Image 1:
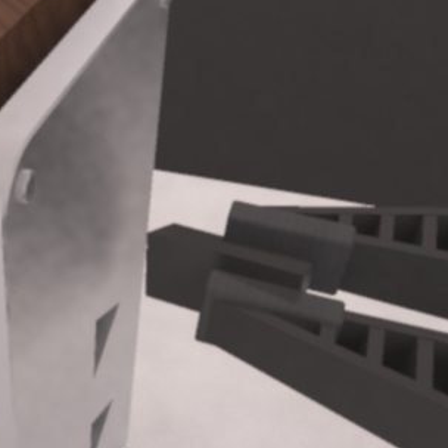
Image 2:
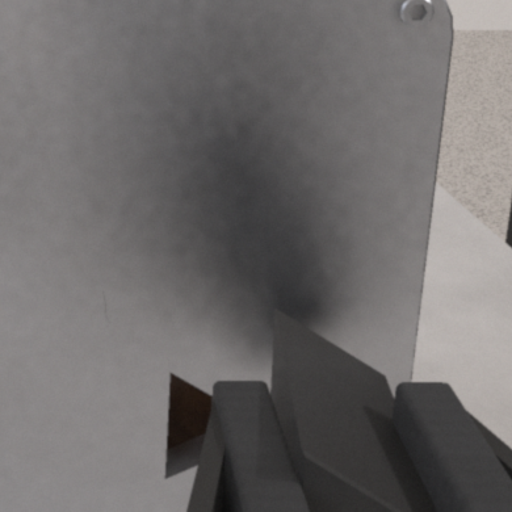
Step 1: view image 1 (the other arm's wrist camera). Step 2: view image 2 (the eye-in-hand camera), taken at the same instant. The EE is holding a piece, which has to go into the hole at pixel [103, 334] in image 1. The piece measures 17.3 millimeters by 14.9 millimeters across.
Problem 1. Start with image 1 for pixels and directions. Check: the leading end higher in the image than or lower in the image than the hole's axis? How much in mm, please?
higher, 20 mm
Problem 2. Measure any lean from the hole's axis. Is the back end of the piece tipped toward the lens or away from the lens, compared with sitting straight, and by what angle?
Toward the lens, 5°
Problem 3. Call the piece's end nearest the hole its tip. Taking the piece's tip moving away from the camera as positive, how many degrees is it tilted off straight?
5°
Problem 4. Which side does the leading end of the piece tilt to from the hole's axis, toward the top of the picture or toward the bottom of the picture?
up
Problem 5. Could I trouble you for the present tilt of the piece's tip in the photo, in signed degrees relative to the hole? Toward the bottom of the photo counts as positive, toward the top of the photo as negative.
-2°
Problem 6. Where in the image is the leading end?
(154, 250)
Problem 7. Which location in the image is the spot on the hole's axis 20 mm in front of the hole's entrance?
(197, 362)
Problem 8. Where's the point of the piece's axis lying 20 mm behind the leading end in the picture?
(250, 277)
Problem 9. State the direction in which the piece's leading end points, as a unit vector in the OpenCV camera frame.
[-0.87, -0.27, 0.41]
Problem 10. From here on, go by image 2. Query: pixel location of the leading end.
(309, 367)
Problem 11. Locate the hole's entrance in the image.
(203, 428)
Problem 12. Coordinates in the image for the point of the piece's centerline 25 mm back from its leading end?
(338, 495)
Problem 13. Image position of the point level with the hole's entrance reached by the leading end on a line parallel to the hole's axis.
(300, 343)
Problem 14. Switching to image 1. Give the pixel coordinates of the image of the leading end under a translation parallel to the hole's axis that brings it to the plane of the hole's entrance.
(127, 243)
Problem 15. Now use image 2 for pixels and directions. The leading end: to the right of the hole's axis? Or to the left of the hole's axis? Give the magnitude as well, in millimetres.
right, 17 mm
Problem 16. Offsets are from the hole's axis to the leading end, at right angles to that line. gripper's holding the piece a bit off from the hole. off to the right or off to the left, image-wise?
to the right
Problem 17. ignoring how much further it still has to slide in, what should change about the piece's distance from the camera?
make it farther
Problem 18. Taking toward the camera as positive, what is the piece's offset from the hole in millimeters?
11 mm
